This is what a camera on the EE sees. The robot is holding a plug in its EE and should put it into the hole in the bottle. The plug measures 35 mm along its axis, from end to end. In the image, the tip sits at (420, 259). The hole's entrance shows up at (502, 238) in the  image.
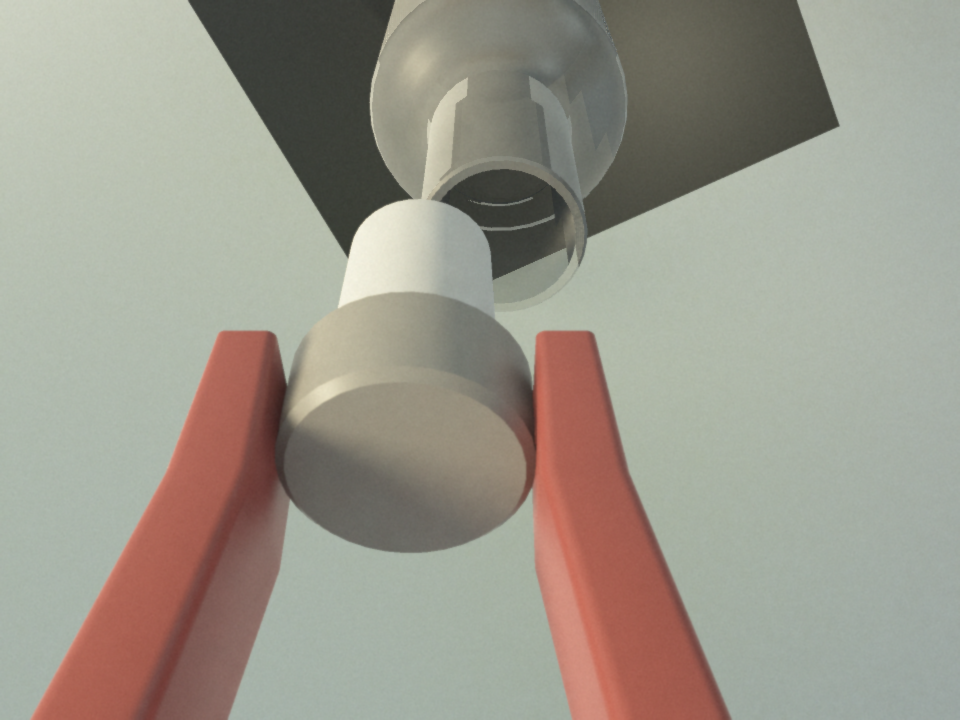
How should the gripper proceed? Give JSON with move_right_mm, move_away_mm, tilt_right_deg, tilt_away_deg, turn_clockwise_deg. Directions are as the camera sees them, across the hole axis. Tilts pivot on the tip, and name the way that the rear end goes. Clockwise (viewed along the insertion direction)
{"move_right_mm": 9.6, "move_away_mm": -0.3, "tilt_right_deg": -1, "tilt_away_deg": -9, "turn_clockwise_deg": 0}
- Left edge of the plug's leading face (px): (350, 256)
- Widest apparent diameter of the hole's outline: 147 px
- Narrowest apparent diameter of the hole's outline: 133 px
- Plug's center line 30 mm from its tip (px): (408, 435)
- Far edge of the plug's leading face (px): (420, 315)
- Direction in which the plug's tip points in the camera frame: [0.00, -0.64, 0.76]
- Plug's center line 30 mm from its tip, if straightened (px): (404, 398)
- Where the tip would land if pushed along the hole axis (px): (423, 237)
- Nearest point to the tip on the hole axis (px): (503, 260)
